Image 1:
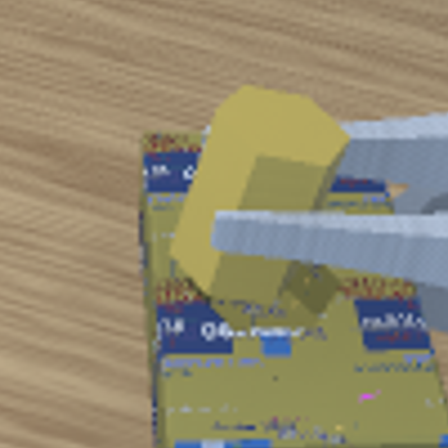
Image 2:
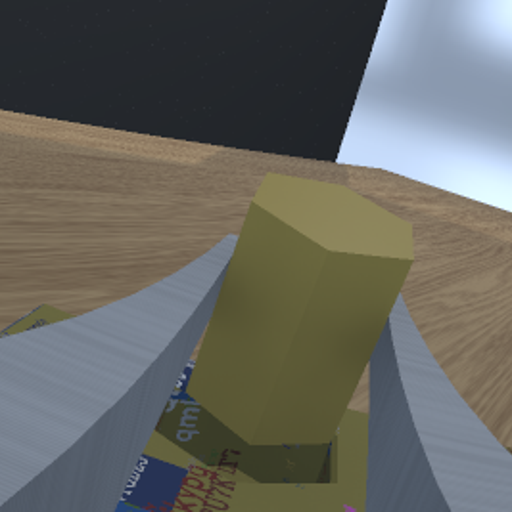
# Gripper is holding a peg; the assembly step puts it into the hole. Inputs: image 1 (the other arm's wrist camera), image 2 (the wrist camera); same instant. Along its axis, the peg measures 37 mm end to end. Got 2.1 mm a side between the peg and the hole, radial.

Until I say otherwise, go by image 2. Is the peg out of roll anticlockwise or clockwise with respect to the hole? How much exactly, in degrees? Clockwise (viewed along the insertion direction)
0 degrees
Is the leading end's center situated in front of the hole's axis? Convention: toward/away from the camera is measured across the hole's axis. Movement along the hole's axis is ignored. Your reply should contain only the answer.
no
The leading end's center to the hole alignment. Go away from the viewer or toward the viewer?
toward
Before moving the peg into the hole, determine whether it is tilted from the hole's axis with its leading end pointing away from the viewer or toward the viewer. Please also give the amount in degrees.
away, 12 degrees
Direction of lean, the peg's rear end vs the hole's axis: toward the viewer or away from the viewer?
toward
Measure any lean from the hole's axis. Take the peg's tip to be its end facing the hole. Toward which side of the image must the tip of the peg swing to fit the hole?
Right
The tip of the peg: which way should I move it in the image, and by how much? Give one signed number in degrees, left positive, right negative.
-3°
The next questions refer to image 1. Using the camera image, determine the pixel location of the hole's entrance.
x=266, y=279
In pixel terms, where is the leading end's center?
x=233, y=262
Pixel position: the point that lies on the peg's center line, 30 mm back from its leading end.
x=273, y=153
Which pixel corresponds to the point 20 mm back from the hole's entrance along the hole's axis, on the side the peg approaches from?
x=274, y=211
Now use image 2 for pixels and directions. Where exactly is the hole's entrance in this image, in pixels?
x=247, y=432
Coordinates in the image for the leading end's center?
x=264, y=395
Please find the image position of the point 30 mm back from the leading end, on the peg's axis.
x=321, y=254
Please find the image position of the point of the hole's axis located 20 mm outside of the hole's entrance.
x=280, y=328
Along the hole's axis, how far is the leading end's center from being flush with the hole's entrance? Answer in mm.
4.4 mm
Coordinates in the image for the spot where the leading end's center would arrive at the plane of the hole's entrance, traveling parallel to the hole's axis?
x=257, y=416
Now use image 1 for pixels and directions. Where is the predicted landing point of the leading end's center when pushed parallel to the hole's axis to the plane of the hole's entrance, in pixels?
x=231, y=277
